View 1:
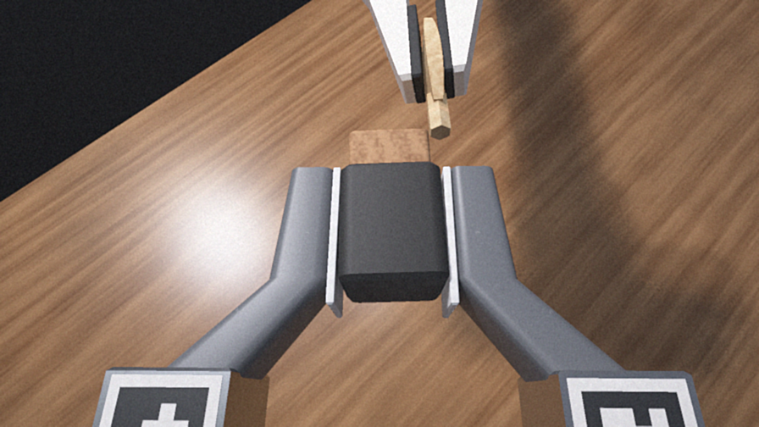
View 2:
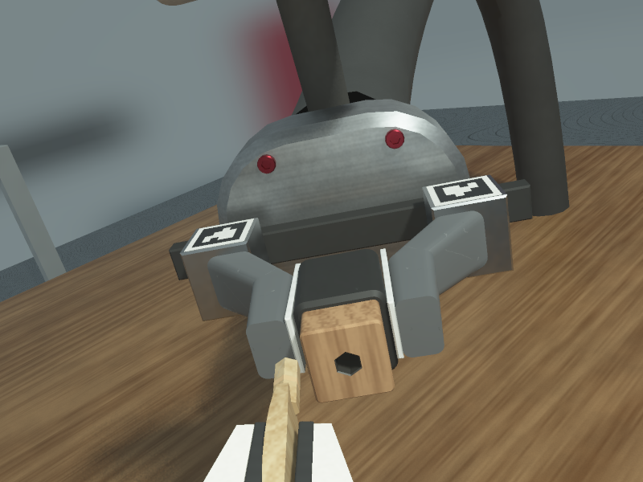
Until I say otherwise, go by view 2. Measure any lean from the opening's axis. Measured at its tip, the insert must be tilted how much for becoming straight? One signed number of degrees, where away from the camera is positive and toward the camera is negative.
+8°
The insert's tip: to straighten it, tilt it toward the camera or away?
Away, by 8°.
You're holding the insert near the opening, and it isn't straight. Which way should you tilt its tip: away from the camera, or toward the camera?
away
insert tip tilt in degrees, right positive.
-2
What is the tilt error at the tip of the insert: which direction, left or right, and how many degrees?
Left, 2°
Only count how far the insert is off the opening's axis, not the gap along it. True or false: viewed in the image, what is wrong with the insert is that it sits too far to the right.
False
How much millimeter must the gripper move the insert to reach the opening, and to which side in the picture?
10.1 mm to the right
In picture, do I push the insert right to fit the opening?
Yes
